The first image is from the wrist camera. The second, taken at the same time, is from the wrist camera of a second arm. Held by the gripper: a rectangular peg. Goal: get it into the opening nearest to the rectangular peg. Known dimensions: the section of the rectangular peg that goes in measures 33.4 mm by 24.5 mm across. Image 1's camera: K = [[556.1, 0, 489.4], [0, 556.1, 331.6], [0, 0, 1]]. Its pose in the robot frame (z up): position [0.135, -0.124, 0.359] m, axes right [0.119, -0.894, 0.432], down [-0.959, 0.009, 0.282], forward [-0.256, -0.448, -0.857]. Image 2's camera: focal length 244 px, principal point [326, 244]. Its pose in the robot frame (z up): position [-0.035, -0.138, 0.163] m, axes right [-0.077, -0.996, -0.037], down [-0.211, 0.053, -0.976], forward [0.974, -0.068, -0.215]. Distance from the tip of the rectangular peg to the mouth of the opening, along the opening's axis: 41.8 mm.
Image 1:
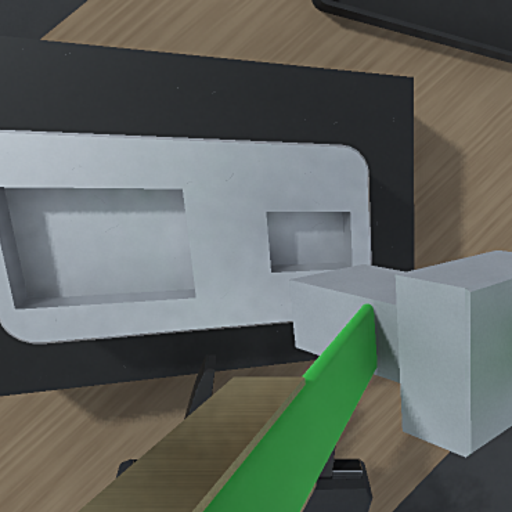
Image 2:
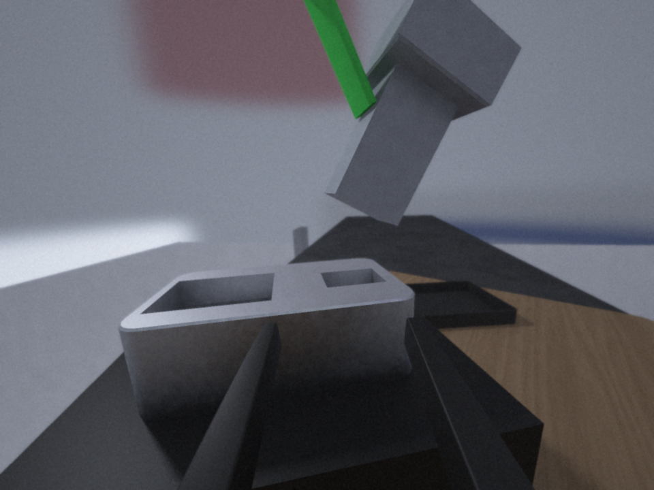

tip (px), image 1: [331, 303]
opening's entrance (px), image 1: [311, 241]
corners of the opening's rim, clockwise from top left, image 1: [266, 211], [350, 211], [352, 268], [271, 272]
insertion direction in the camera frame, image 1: [-0.43, -0.28, 0.86]
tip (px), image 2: [358, 208]
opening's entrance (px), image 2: [351, 277]
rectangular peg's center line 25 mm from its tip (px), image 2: [381, 161]
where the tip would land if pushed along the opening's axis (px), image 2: [359, 287]
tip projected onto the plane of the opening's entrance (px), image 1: [313, 280]
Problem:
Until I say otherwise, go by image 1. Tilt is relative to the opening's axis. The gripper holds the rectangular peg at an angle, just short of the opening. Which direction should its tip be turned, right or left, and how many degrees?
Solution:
Right, 28 degrees
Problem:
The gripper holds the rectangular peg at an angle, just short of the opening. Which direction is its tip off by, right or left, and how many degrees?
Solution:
Left, 28 degrees
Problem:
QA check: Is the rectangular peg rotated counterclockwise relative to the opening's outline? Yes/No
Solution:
Yes
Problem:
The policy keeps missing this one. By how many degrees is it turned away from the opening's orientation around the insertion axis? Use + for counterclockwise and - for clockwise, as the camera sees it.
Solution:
2°
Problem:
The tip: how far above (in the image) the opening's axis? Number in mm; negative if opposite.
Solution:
-17
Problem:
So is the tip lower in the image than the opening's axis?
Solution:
yes
